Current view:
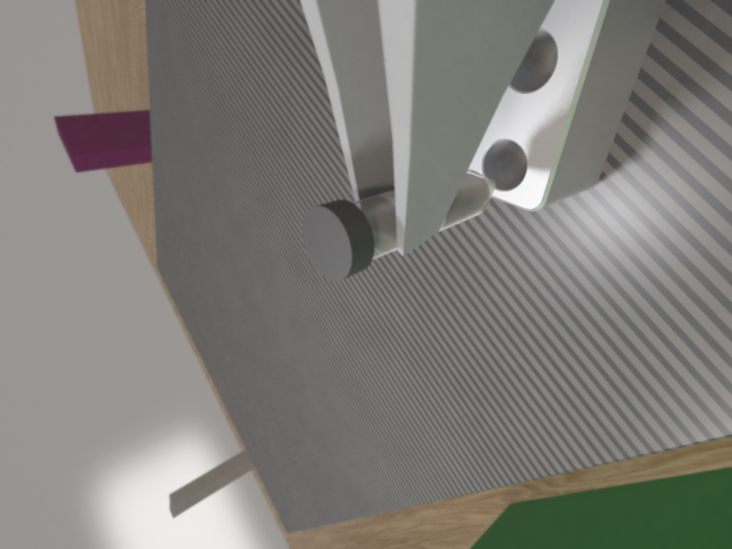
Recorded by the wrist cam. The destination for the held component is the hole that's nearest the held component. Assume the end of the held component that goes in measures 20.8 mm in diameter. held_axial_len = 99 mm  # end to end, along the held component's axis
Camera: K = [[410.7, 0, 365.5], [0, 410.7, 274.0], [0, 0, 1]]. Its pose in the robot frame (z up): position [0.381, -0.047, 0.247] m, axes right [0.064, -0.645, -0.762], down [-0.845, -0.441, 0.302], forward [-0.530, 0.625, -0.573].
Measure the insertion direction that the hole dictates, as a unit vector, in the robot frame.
[0.00, 0.00, -1.00]
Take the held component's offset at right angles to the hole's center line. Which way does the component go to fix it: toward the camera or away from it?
Away from the camera, 5 mm.
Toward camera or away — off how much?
5 mm toward the camera.
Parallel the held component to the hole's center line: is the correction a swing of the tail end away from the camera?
yes
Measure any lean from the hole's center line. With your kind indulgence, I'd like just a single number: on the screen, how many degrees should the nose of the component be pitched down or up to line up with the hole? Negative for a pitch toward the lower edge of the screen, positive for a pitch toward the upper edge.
-1.5°
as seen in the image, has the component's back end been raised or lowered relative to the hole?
it's been lowered.
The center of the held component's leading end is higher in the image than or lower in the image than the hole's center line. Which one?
lower
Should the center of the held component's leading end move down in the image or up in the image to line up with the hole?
up
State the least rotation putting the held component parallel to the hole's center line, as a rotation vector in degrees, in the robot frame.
[-4, 0, 0]
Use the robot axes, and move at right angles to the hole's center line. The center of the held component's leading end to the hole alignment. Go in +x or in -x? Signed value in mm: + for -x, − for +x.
-4
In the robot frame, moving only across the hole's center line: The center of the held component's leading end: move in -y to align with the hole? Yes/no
no
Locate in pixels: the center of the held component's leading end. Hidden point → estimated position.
(491, 185)
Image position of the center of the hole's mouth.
(503, 165)
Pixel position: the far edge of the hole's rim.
(483, 171)
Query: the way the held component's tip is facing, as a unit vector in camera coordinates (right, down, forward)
[0.72, -0.32, 0.61]
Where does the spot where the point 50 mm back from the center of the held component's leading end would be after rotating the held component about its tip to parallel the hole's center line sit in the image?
(417, 207)
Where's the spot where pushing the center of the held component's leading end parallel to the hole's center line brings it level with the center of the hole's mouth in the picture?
(515, 177)
